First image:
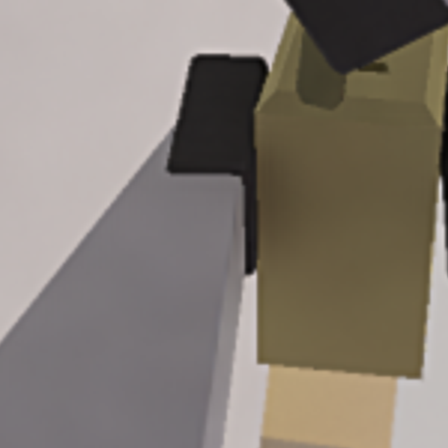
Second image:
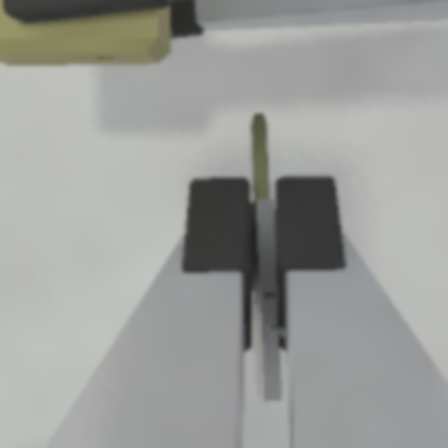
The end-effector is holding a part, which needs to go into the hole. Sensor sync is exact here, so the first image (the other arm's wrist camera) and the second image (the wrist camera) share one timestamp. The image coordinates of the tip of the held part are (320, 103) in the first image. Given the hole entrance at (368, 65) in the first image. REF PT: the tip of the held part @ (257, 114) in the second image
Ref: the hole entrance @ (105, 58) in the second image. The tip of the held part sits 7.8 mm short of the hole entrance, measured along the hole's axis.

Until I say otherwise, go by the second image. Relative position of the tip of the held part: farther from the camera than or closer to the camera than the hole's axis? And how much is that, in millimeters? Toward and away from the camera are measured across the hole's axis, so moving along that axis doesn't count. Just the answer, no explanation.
0 mm
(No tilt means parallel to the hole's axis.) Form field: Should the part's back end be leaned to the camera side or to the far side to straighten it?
The back end should be leaned 6° to the far side.
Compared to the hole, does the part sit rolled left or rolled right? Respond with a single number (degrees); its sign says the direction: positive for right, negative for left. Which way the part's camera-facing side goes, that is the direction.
+9
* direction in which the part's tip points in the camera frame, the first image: [-0.14, 0.86, 0.50]
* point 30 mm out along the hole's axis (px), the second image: (108, 282)
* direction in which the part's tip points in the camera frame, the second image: [-0.04, -0.99, 0.13]
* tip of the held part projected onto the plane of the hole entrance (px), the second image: (257, 57)
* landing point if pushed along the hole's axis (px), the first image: (318, 181)
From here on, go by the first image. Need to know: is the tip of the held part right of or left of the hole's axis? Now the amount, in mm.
4 mm left
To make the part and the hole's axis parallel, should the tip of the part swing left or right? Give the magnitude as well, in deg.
5° right
